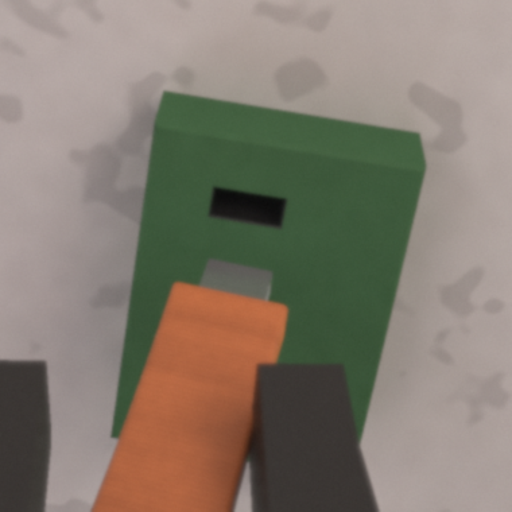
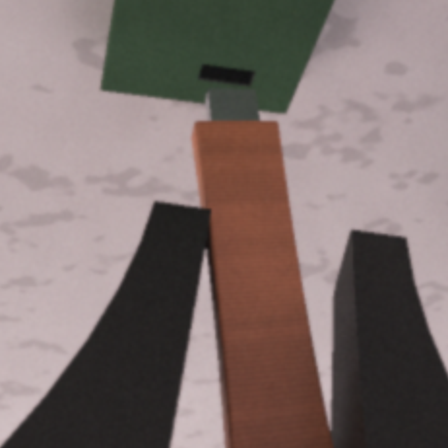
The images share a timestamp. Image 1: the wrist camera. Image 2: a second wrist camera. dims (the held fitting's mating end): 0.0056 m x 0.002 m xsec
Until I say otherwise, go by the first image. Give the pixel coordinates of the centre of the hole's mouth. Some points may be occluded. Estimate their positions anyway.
(247, 207)
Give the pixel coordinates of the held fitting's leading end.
(239, 274)
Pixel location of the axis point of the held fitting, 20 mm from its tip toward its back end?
(187, 440)
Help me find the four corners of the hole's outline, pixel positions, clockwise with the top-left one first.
(214, 188), (285, 200), (280, 227), (210, 215)
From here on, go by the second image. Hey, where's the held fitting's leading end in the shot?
(230, 94)
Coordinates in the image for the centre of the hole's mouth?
(226, 75)
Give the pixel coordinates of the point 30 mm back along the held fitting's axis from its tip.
(264, 345)
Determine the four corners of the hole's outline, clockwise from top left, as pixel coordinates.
(203, 64), (254, 72), (249, 85), (199, 79)
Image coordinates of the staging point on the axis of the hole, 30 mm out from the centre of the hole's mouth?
(218, 312)
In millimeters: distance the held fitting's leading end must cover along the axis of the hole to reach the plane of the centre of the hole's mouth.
5.4 mm
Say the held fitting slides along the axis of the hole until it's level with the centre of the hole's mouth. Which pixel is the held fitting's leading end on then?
(231, 58)
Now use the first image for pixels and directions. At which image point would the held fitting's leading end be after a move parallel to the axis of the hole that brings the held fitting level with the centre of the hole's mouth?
(243, 240)
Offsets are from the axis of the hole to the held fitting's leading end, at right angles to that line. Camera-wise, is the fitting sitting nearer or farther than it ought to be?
farther
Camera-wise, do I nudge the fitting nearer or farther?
nearer
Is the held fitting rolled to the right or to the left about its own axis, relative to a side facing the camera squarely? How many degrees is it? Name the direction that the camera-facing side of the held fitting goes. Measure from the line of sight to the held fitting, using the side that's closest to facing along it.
left, 8°
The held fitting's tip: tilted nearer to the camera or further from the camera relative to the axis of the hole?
nearer
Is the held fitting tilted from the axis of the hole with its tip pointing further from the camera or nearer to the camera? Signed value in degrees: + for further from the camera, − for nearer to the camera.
-3
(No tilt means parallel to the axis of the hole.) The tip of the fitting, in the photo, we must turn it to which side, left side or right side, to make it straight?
left
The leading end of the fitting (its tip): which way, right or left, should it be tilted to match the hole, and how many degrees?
Left, 7°
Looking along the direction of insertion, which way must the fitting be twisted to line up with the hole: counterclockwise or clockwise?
clockwise
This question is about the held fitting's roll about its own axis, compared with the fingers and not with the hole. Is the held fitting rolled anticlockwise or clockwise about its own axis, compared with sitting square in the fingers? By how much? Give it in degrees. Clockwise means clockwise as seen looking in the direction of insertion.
clockwise, 3°
